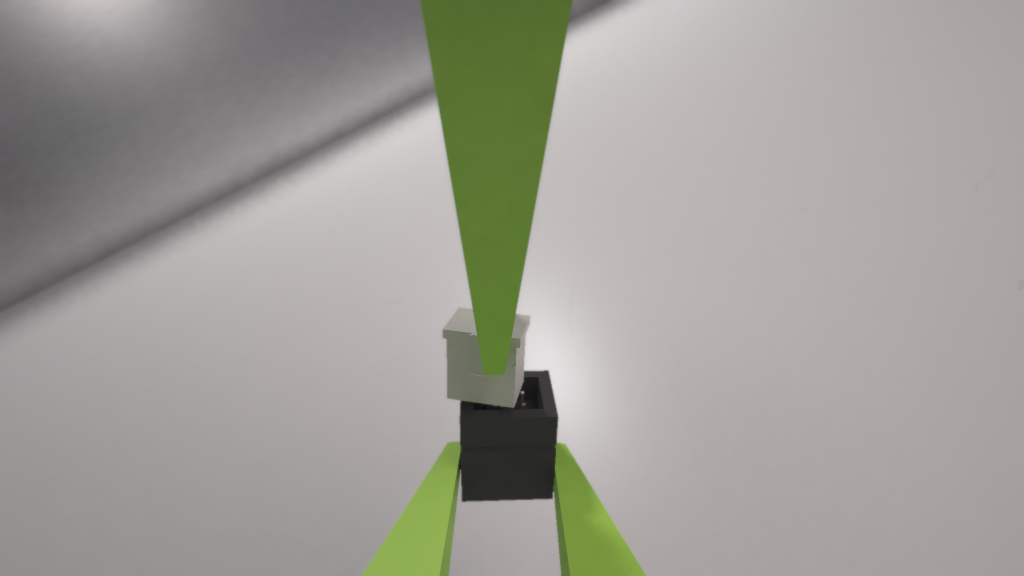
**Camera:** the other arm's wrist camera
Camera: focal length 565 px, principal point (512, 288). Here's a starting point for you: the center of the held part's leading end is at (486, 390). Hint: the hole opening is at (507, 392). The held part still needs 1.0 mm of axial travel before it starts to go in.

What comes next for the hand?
Swing the held part's tail end 5° toward the camera, pivoting on its leading end. Turn it 15° counterclockwise, as seen from its tail end. Move the held part 4 mm right and 1 mm away from the camera. Then slide it straight in.
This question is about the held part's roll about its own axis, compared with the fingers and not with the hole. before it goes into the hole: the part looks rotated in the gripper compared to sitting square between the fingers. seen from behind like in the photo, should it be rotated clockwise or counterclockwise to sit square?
counterclockwise
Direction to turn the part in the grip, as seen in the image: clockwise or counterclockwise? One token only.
counterclockwise
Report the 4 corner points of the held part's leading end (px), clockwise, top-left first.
(461, 373), (523, 382), (513, 409), (447, 399)
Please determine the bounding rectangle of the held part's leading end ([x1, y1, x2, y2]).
[447, 373, 523, 409]
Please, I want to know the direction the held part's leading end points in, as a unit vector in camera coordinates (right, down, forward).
[-0.04, 0.93, 0.36]
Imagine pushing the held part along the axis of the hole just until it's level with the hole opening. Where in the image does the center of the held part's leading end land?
(486, 394)
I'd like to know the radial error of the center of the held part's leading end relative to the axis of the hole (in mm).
5 mm
